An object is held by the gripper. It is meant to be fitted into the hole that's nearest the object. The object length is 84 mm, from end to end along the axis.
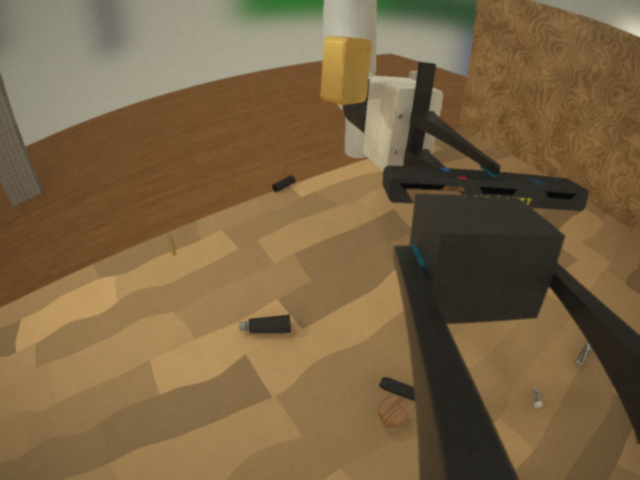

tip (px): (432, 193)
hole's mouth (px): (422, 187)
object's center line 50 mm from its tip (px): (464, 235)
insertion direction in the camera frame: [0.03, -0.45, 0.89]
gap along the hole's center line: 28 mm
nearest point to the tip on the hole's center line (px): (435, 203)
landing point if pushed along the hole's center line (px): (419, 178)
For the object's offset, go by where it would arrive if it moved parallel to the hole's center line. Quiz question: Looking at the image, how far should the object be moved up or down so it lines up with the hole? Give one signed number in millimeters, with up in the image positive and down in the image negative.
-5 mm
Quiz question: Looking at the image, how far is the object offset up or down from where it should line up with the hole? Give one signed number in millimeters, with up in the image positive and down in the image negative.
+5 mm
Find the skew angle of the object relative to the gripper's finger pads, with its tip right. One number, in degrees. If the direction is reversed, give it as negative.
0
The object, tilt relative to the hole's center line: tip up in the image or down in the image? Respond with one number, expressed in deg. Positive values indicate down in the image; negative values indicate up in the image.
0
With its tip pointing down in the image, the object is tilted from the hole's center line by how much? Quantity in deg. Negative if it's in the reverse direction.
0
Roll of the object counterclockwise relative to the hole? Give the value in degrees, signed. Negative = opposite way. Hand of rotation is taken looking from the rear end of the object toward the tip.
0
